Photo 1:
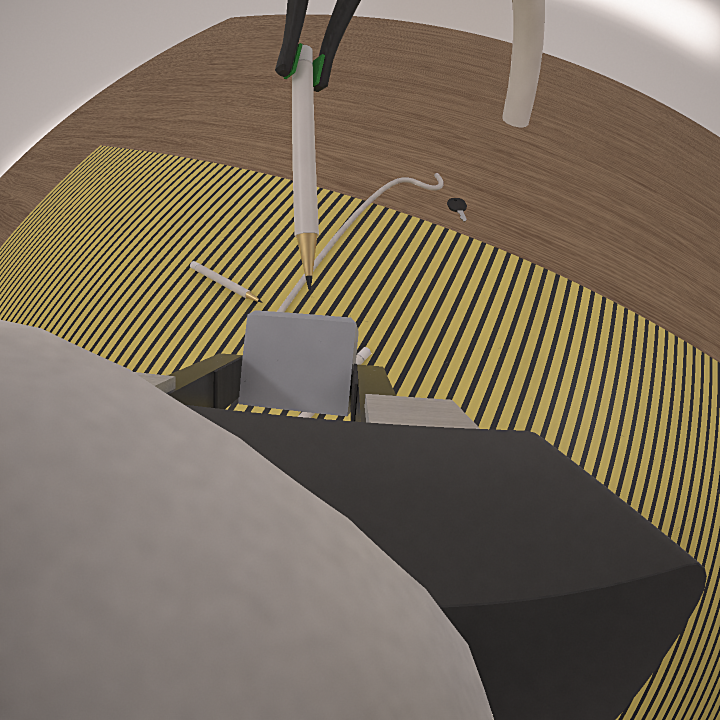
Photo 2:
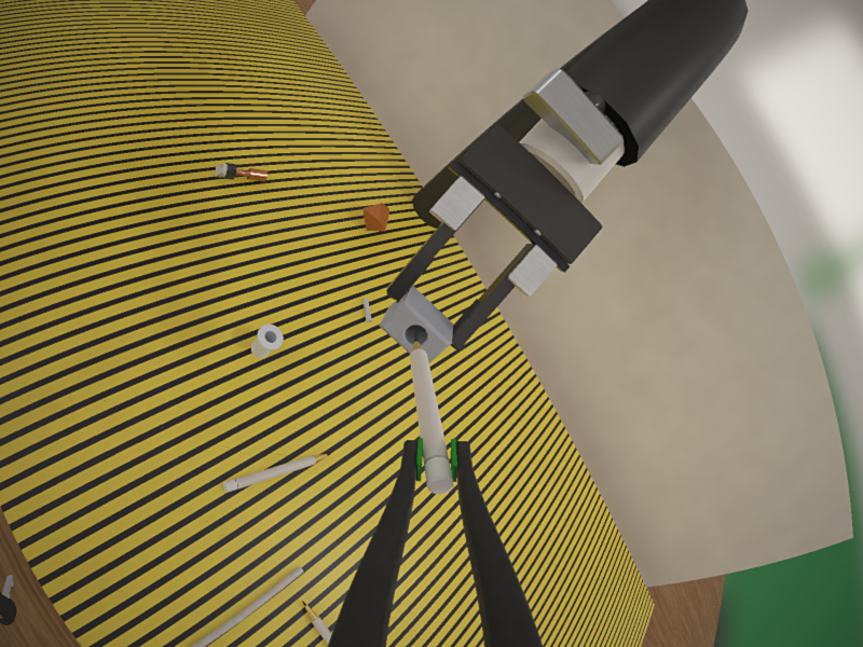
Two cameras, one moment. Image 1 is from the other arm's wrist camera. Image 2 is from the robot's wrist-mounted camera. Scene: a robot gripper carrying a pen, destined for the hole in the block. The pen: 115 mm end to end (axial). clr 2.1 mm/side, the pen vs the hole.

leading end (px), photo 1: (309,289)
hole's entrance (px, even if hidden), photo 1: (305,317)
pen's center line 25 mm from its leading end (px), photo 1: (306,225)
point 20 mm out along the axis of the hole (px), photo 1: (311,266)
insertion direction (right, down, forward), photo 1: [-0.09, 0.99, -0.06]
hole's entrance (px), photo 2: (415,335)
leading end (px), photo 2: (415,339)
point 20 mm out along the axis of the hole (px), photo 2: (411,350)
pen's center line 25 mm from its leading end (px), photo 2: (419,360)
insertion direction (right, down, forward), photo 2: [0.07, -0.41, 0.91]
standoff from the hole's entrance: 10.3 mm
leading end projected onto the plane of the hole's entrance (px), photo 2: (417,332)
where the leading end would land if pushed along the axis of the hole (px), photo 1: (306,316)
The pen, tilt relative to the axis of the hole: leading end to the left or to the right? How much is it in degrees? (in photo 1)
10° right
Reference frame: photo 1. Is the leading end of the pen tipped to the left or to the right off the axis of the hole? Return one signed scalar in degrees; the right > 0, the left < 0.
10
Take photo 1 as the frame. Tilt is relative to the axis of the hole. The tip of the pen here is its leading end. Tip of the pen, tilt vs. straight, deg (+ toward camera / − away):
-5°
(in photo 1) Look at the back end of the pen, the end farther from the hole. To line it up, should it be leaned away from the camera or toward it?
Away
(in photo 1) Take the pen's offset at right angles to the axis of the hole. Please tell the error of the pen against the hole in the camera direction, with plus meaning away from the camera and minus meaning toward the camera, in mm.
-2.5 mm
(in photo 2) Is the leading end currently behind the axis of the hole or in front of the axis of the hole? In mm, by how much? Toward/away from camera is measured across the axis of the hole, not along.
2.5 mm in front
